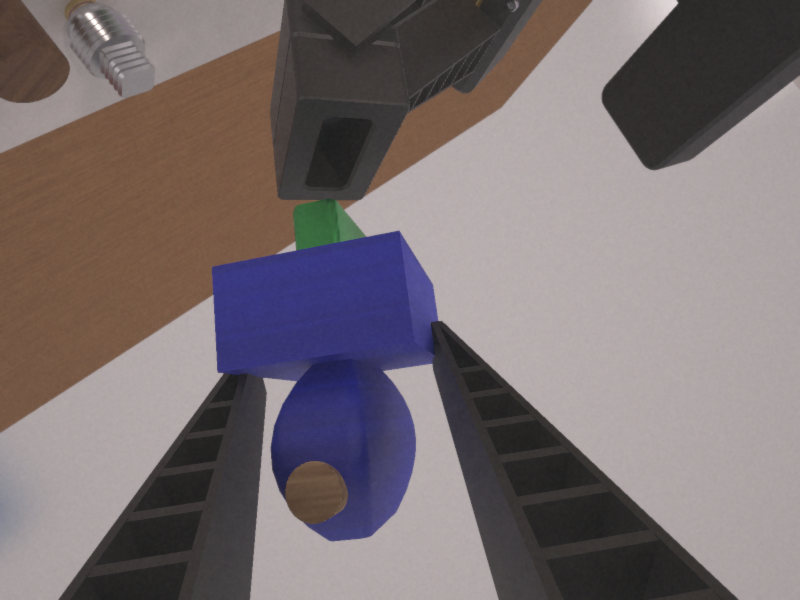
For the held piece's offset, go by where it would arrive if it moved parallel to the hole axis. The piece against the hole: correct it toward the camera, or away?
toward the camera
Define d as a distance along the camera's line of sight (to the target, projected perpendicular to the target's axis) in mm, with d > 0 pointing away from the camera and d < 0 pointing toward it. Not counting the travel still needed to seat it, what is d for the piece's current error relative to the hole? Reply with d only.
5.5
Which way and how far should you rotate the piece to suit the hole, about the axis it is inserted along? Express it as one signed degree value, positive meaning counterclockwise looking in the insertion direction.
-30°
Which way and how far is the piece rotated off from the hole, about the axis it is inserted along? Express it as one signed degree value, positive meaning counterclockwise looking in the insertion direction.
+30°
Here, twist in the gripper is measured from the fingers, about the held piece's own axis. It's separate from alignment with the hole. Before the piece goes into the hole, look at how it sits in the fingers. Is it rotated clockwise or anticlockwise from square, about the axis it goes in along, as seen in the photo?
It's rotated anticlockwise from square.
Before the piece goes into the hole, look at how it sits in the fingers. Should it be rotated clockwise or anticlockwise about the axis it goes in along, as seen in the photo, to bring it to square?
It should be rotated clockwise.
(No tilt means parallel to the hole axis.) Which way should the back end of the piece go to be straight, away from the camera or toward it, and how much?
Toward the camera, 2 degrees.
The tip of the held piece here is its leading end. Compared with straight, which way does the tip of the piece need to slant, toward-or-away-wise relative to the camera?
Away from the camera
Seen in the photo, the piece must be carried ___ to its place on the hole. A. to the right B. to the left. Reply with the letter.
A
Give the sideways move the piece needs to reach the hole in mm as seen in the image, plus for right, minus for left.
+2.7 mm
